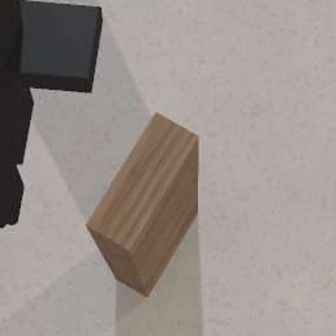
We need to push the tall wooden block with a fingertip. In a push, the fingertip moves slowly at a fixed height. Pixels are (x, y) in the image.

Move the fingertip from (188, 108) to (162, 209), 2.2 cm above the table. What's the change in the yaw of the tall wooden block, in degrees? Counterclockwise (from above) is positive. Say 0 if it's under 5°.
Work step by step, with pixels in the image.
In the image, it goes mostly down.
The center of mass is at (151, 218). Projected to the push's height, it's at (154, 235).
The push's line passes through the center of mass.
Pushing down, through the center of mass, slides it with almost no turn.
Answer: 0
